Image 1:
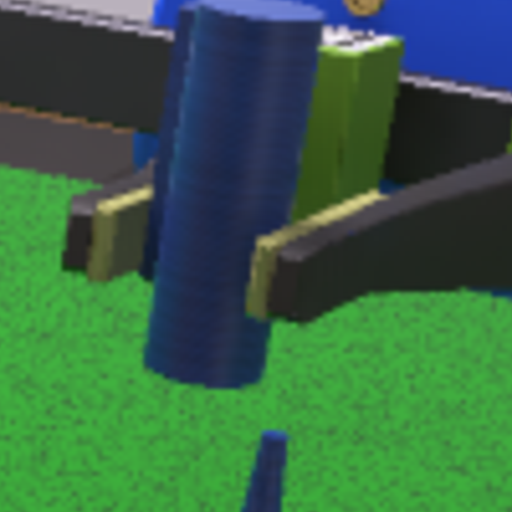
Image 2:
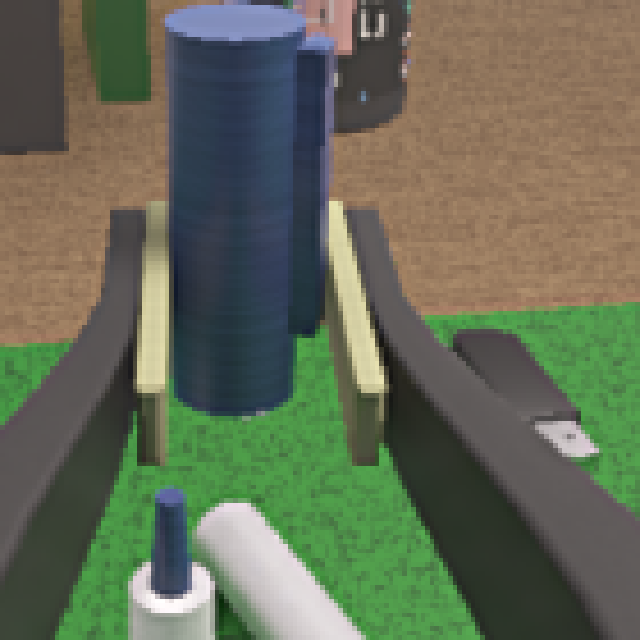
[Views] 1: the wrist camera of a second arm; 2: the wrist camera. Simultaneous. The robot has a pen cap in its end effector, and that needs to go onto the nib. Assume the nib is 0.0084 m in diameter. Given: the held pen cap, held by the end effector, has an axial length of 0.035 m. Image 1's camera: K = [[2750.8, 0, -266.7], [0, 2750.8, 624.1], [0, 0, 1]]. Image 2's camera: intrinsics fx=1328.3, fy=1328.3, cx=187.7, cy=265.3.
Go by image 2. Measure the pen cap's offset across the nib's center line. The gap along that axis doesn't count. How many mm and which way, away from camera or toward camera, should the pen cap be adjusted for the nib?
7.6 mm toward the camera.
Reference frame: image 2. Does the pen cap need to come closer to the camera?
Yes.
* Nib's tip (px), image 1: (275, 434)
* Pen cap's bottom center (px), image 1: (202, 370)
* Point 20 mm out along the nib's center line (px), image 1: (310, 234)
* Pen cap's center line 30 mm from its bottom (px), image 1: (253, 56)
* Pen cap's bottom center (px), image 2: (232, 387)
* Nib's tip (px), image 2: (170, 496)
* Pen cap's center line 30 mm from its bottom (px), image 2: (235, 74)
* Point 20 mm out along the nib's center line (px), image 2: (168, 299)
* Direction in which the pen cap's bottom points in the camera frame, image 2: [0.01, 0.90, 0.43]
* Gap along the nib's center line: 6.8 mm
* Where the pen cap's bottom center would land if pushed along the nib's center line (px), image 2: (231, 448)
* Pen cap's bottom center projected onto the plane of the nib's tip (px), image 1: (191, 437)
